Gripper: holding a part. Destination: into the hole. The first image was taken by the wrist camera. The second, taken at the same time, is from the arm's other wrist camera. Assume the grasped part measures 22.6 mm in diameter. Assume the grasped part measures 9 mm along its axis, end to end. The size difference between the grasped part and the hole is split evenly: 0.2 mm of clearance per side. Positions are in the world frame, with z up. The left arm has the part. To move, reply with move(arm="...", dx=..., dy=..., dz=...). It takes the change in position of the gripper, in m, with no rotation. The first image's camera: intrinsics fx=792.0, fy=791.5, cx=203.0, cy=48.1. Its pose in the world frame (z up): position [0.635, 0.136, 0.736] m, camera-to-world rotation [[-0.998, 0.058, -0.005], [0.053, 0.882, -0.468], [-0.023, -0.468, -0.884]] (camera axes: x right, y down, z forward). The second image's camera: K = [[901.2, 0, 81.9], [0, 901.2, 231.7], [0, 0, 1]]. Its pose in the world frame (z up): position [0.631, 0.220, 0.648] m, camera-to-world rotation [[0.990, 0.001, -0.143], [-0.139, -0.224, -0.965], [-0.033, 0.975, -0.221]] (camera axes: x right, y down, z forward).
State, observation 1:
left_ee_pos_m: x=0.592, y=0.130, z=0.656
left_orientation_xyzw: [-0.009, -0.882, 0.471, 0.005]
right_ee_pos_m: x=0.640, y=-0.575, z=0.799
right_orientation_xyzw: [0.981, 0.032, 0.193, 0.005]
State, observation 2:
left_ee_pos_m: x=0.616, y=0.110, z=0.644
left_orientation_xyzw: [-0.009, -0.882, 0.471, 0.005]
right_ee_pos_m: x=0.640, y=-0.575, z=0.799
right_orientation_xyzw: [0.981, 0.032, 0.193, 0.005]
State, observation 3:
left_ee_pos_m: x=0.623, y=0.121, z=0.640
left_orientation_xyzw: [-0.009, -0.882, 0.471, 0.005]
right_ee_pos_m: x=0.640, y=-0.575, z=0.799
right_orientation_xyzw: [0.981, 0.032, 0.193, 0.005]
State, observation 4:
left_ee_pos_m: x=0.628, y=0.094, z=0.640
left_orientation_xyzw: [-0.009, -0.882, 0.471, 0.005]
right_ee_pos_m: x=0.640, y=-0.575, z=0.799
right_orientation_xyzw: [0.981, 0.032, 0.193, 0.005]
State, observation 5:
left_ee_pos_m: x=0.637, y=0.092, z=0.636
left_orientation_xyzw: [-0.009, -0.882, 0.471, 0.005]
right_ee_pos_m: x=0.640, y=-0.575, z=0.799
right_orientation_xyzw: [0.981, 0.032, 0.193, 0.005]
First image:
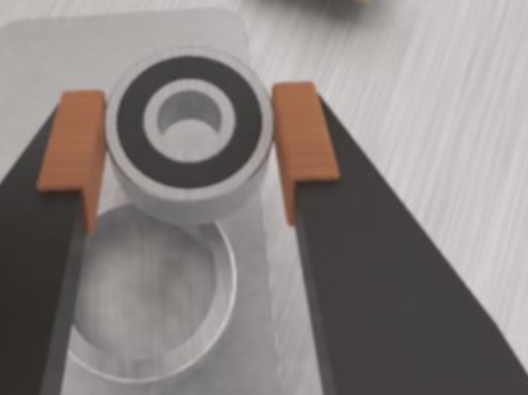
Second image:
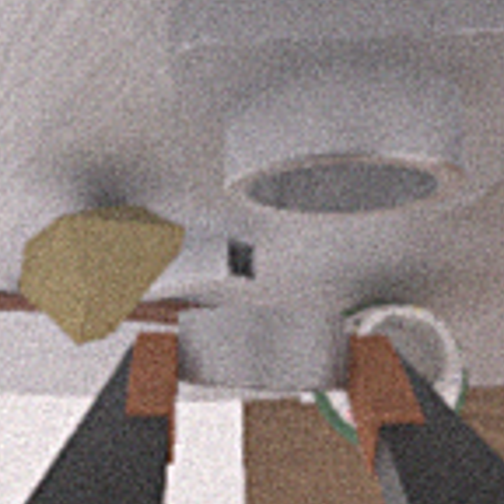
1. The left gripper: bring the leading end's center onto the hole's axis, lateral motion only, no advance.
move(arm="left", dx=0.009, dy=0.015, dz=0.000)
